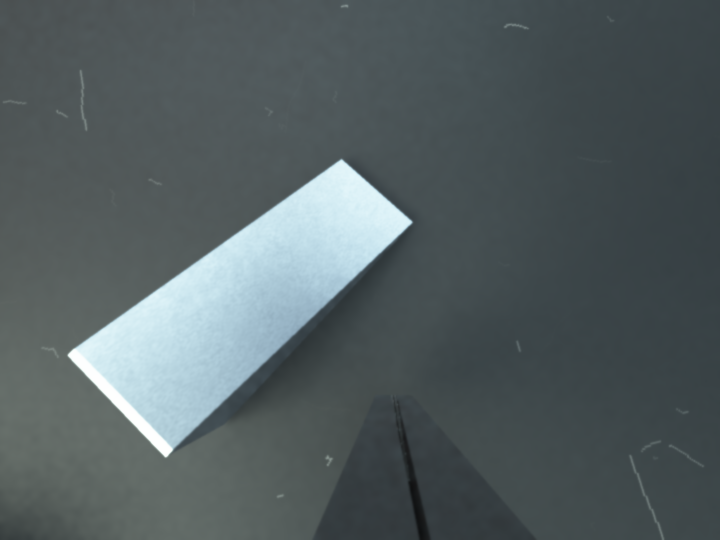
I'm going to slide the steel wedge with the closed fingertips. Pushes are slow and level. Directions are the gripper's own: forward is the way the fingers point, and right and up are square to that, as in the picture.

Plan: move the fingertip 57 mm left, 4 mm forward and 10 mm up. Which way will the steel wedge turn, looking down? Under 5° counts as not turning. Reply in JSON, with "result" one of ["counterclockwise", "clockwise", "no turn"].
{"result": "clockwise"}
